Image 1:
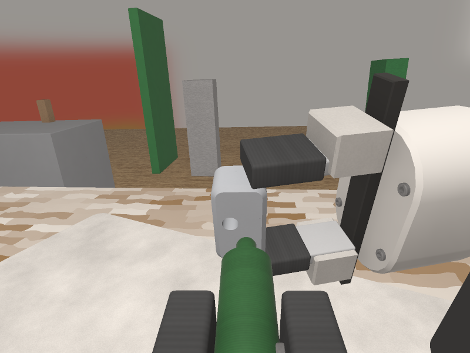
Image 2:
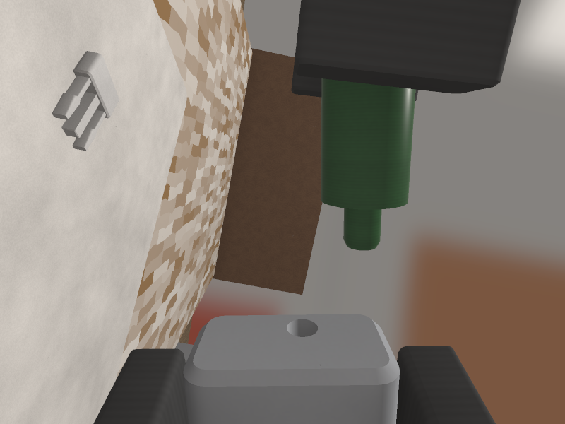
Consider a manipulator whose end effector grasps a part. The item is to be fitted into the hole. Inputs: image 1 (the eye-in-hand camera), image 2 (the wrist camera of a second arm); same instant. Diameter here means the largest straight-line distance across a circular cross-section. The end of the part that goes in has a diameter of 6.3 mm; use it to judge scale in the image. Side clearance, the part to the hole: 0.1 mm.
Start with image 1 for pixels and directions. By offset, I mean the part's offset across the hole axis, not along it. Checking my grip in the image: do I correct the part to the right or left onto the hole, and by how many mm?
Left, 6 mm

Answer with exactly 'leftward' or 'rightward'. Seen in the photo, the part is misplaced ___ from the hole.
rightward

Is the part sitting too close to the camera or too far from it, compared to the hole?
Too close
